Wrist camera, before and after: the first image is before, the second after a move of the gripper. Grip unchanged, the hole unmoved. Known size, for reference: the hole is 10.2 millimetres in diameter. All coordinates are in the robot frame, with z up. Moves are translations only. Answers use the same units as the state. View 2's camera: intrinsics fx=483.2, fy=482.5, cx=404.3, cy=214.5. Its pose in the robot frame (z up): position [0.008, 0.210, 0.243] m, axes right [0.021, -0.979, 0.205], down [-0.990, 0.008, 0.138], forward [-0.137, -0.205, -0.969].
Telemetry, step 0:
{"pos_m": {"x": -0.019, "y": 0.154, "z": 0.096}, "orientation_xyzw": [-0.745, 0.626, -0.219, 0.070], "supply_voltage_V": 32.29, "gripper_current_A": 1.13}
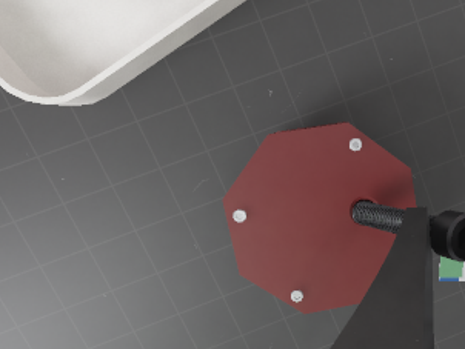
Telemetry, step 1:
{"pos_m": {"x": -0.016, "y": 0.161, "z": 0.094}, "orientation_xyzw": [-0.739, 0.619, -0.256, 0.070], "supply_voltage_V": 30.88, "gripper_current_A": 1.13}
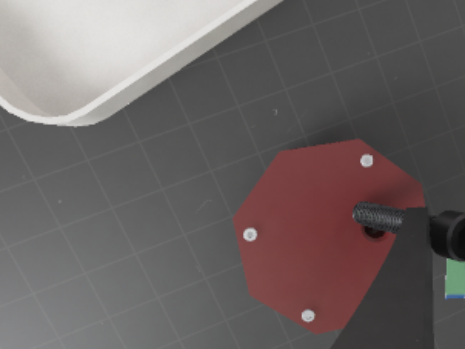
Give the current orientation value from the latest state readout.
[-0.739, 0.619, -0.256, 0.070]
